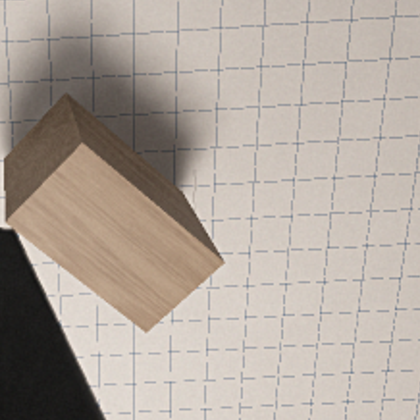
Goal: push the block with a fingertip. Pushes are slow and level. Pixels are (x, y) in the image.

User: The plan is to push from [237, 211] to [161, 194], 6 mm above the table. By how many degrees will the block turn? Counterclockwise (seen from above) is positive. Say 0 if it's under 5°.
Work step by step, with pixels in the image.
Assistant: In the image, it goes mostly left.
The center of mass is at [103, 205]. Projected to the push's height, it's at [95, 180].
The push's line passes through the center of mass.
Pushing left, through the center of mass, slides it with almost no turn.
Answer: 0
